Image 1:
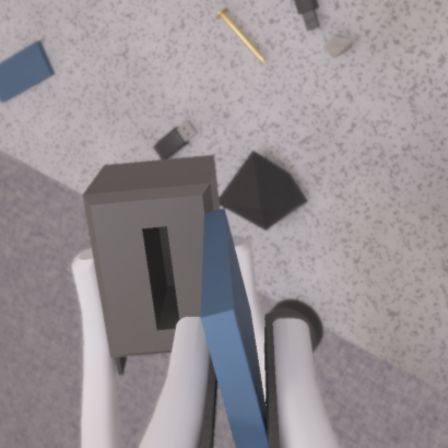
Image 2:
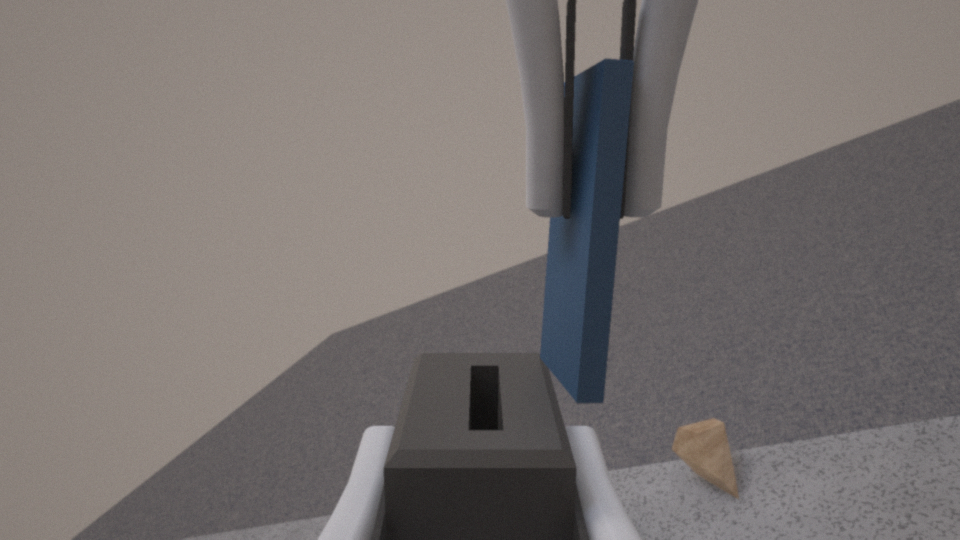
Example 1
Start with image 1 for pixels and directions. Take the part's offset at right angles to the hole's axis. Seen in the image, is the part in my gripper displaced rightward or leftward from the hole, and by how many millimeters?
Rightward, 17 mm

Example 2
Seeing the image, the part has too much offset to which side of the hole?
The right

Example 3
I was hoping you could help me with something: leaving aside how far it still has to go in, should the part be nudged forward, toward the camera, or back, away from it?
back

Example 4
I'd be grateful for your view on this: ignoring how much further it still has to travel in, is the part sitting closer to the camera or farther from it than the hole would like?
closer

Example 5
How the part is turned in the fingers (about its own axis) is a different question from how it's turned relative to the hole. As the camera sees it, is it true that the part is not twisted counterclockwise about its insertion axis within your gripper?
No

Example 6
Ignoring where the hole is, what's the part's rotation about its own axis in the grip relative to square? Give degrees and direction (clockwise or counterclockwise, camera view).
15° counterclockwise

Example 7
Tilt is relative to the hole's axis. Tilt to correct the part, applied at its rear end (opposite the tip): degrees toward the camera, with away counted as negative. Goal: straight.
-6°

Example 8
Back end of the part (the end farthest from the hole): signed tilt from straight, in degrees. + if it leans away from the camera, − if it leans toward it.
-6°

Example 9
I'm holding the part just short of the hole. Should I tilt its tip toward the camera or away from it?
Toward the camera.

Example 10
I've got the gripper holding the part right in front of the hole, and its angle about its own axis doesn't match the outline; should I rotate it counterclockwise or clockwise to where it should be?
Rotate it 8° clockwise.

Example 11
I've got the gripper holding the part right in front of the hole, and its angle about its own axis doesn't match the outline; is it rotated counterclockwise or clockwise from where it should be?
It's rotated 8° counterclockwise from where it should be.

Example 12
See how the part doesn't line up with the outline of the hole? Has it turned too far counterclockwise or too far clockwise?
counterclockwise

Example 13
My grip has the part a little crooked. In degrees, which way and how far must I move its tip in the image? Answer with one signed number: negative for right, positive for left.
-2°

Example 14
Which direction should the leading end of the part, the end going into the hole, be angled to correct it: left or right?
right
